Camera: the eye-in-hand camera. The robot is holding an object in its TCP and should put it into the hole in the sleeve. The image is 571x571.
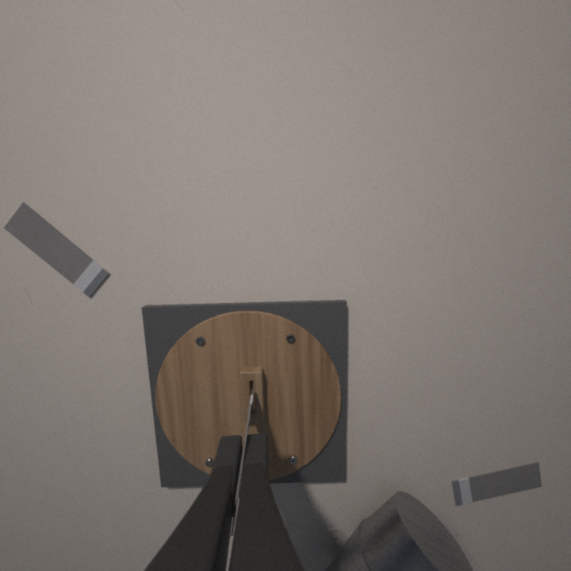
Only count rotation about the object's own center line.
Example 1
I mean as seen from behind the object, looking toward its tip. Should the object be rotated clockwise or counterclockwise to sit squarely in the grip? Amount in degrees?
10° counterclockwise
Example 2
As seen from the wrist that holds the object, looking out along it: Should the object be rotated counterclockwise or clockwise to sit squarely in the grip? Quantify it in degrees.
10° counterclockwise
